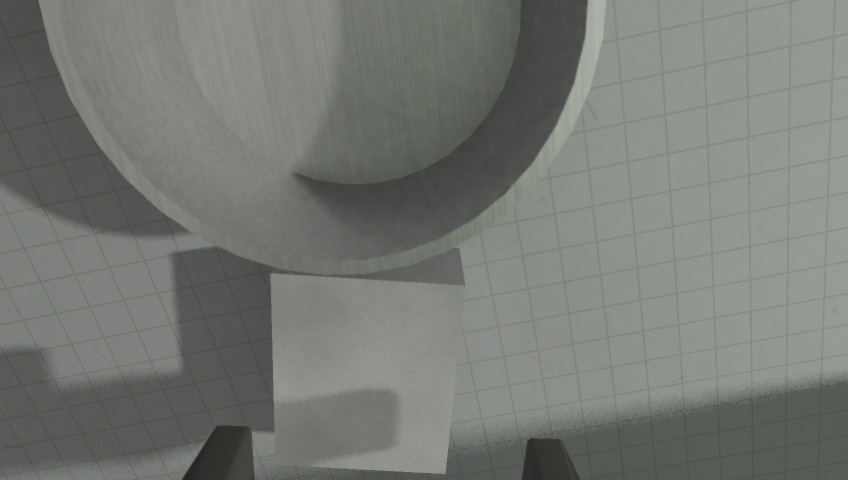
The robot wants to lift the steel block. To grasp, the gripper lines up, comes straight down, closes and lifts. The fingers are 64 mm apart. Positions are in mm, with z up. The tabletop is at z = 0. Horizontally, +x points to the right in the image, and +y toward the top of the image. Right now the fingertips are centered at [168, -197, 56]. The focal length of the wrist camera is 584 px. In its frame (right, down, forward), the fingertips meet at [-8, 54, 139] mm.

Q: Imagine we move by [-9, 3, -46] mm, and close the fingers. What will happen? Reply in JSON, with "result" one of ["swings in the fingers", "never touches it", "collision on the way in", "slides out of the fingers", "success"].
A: {"result": "success"}
